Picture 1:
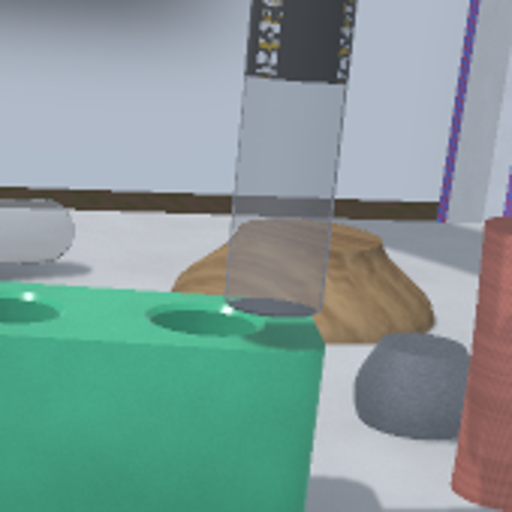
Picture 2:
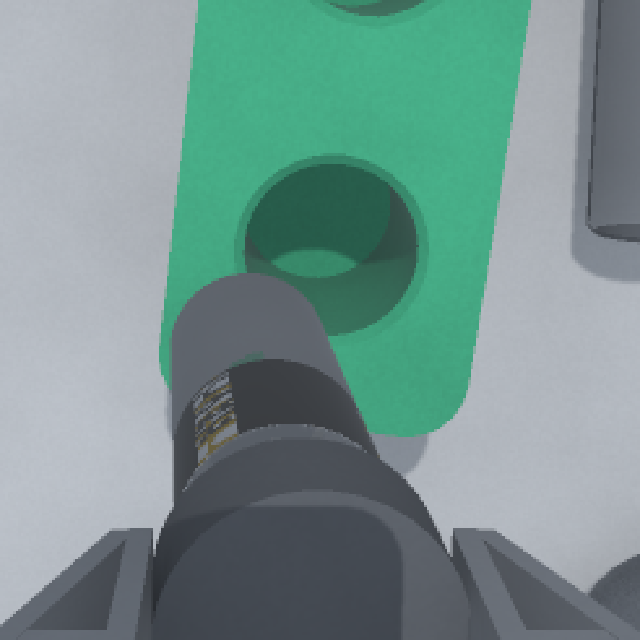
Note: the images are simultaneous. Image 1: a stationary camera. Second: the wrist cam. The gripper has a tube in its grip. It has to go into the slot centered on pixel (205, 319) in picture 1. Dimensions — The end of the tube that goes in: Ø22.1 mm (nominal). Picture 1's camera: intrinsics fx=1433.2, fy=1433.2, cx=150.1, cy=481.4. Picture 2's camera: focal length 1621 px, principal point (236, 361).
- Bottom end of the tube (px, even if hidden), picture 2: (247, 347)
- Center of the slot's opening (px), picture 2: (331, 252)
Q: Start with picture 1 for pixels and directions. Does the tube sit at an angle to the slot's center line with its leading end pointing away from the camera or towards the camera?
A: Towards
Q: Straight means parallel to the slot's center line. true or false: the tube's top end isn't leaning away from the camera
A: false
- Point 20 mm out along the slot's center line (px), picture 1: (212, 234)
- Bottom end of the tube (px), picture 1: (272, 307)
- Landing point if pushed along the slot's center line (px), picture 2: (247, 337)
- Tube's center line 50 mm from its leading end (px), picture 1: (296, 78)
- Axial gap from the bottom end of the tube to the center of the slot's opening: 6.5 mm
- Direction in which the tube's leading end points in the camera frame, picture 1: [-0.07, 0.94, 0.33]
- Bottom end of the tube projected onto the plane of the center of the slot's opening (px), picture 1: (269, 335)
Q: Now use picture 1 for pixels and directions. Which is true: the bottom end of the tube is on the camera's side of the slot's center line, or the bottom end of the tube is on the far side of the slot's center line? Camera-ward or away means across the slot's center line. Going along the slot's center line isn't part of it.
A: Camera's side
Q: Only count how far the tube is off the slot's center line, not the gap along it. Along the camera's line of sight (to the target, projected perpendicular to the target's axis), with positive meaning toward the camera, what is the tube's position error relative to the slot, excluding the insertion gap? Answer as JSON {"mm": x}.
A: {"mm": 8.9}
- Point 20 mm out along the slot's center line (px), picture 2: (340, 279)
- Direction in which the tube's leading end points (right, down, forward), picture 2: [-0.05, -0.25, 0.97]
